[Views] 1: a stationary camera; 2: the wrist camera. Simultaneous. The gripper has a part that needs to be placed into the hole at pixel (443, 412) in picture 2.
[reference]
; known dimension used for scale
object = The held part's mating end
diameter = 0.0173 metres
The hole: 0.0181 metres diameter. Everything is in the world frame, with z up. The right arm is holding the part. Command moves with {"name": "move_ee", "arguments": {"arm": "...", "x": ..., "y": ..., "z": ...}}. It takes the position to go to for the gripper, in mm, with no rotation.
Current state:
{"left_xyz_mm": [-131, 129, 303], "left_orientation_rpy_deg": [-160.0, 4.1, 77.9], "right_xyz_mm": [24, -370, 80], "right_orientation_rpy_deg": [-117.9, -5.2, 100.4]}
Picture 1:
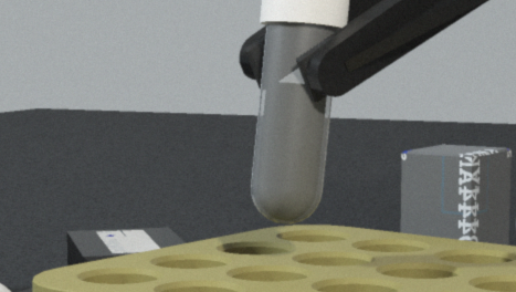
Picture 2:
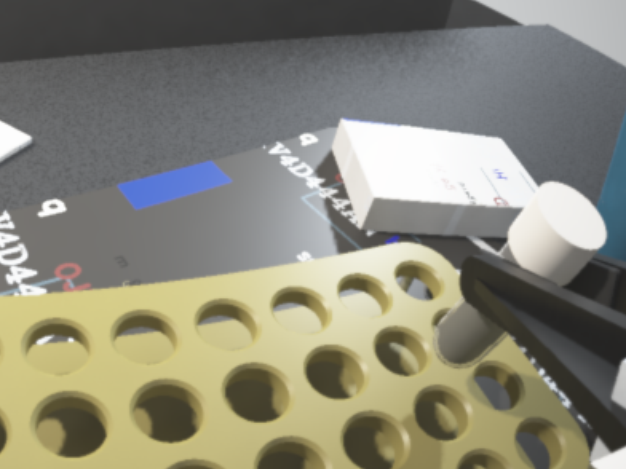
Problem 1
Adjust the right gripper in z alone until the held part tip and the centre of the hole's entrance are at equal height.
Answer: {"name": "move_ee", "arguments": {"arm": "right", "x": 24, "y": -370, "z": 70}}
